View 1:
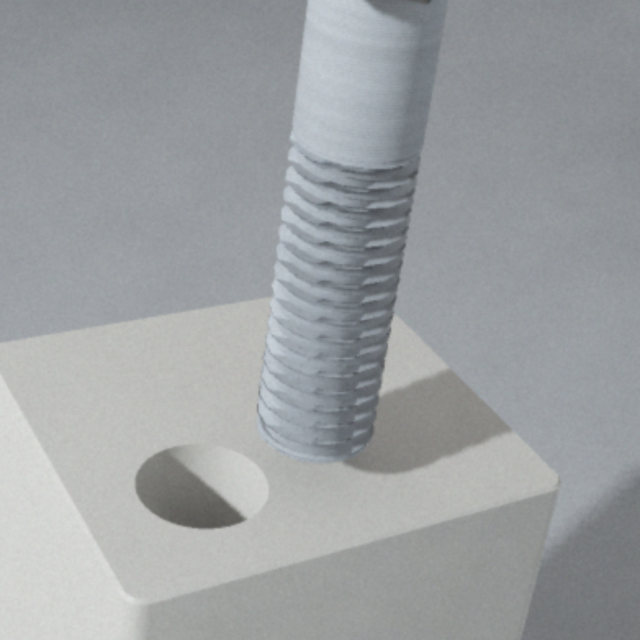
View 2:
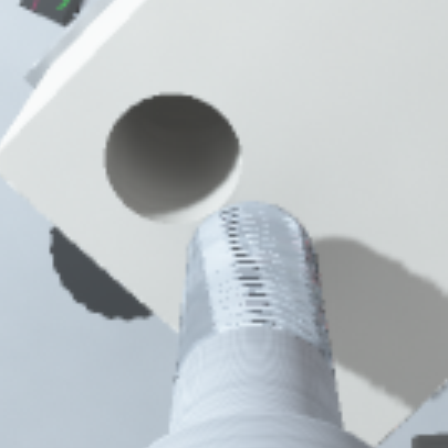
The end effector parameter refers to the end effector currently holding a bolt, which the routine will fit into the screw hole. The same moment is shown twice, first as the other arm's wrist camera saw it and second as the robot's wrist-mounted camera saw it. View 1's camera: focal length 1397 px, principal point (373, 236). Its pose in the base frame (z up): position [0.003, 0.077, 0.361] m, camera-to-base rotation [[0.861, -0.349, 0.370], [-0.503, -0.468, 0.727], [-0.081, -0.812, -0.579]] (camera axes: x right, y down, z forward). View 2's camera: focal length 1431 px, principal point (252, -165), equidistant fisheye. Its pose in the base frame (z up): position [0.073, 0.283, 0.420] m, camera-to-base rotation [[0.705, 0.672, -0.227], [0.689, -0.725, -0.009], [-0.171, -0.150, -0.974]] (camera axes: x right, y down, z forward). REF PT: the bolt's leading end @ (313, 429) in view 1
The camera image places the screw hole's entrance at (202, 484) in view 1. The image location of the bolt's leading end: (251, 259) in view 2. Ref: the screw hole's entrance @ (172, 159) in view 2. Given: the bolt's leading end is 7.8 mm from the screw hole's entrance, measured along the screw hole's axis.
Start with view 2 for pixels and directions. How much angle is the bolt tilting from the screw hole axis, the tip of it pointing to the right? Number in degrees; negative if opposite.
0

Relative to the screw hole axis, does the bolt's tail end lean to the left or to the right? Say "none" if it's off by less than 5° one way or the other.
none

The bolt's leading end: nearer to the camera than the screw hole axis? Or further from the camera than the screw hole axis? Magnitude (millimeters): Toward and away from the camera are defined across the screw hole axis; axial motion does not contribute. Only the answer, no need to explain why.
Further, 13.5 mm

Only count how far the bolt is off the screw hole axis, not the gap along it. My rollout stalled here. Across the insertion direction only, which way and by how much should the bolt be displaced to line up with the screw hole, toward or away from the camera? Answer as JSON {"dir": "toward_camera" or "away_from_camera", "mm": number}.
{"dir": "toward_camera", "mm": 13.5}
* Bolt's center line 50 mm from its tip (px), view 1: (354, 155)
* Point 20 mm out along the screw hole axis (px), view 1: (213, 382)
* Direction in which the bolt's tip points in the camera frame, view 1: [-0.14, 0.87, 0.47]
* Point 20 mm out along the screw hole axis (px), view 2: (167, 194)
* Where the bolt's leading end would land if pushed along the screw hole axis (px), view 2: (251, 243)
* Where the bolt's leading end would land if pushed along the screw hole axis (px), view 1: (307, 466)

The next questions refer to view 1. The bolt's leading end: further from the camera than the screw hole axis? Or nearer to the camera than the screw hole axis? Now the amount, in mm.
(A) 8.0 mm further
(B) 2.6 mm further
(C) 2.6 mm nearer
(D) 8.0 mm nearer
A

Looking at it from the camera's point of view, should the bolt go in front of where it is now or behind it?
front
